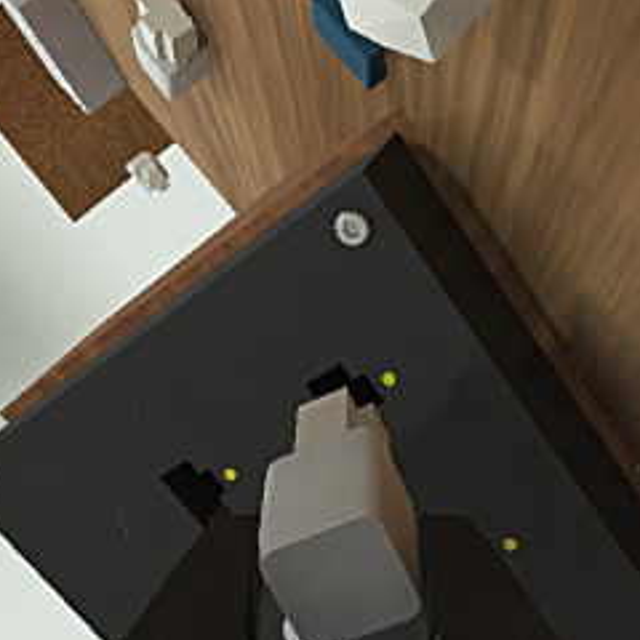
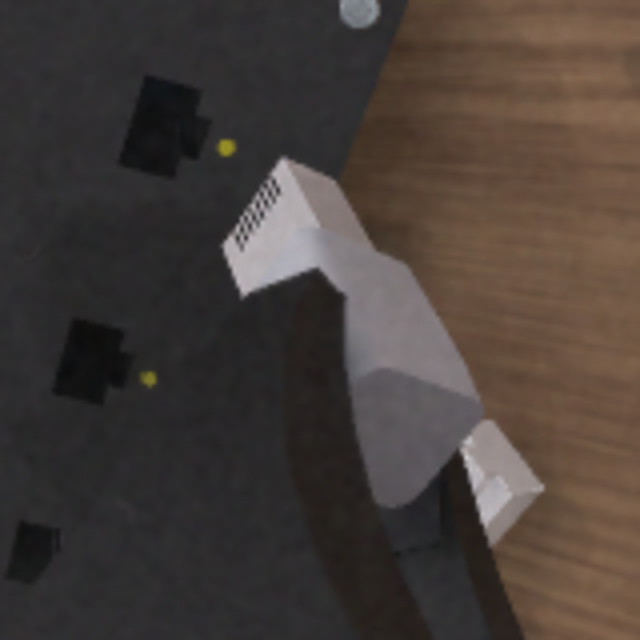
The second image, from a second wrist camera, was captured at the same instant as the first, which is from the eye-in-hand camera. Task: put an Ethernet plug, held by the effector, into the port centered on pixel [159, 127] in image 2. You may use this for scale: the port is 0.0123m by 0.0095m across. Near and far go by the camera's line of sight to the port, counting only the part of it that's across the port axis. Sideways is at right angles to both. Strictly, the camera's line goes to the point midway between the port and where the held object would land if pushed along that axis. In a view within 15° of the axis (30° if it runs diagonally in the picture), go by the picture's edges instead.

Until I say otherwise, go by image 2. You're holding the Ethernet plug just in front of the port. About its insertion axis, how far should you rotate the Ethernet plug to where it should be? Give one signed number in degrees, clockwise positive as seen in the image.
-13°
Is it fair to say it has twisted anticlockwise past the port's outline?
No
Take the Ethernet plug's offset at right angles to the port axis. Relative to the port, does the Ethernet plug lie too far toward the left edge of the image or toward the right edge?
It lies too far toward the right edge.
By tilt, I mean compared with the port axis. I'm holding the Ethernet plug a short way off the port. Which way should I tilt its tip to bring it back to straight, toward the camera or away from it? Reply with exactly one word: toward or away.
away
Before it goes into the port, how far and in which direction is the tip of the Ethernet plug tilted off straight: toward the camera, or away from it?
10° toward the camera
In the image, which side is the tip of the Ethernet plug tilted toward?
Left
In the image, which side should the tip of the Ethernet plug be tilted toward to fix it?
Right
